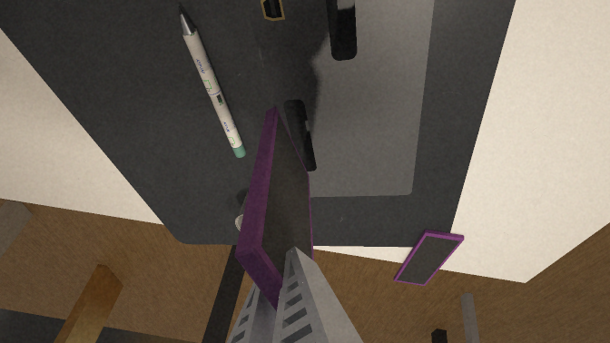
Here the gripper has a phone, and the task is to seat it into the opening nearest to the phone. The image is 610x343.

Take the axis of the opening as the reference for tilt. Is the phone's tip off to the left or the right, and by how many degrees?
The left, 5.1°

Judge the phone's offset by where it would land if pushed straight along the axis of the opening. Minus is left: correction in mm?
7 mm

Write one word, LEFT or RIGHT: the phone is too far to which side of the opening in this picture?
LEFT

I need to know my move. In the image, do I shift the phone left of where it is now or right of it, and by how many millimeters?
Right of it, 7 mm

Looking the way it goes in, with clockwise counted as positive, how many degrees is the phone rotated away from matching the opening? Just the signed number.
-14.4

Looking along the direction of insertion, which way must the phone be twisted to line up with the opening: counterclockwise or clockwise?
clockwise

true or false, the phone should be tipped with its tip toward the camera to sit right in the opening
true

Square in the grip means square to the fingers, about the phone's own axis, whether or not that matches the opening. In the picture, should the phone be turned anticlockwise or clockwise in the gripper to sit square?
anticlockwise

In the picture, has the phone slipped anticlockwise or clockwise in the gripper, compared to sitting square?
clockwise

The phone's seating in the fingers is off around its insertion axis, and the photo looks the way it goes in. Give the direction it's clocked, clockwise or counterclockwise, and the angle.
clockwise, 20.0°
